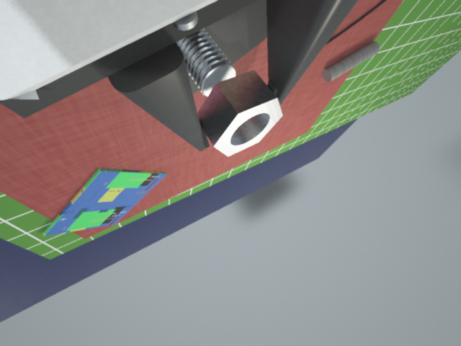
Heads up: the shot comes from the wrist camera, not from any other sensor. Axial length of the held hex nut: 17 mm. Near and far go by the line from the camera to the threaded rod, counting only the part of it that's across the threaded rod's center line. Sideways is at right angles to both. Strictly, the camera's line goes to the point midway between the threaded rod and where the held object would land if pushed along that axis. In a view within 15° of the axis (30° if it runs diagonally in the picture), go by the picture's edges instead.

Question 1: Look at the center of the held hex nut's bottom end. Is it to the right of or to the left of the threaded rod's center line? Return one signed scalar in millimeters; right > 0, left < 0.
-1.7
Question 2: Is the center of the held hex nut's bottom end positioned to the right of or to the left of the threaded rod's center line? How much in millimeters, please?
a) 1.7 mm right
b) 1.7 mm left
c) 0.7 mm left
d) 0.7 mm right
b
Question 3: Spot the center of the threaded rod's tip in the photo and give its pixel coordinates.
(219, 82)
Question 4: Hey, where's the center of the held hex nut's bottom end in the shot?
(230, 103)
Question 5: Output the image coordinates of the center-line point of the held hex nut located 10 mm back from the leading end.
(241, 118)
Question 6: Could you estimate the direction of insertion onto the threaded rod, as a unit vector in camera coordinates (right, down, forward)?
[-0.52, -0.80, 0.31]
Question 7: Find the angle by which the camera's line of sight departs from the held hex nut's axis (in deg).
59
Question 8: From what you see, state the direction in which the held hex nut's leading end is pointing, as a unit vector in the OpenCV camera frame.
[-0.52, -0.80, 0.31]
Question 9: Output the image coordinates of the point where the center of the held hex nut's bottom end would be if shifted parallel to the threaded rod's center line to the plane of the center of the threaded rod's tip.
(216, 84)
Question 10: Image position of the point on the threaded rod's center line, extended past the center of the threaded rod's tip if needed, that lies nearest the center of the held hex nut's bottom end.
(233, 101)
